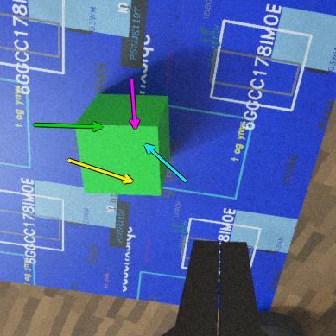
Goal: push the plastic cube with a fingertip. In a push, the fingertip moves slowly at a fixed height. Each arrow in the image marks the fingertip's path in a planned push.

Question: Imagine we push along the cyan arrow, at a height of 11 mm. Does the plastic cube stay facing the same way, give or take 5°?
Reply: Yes
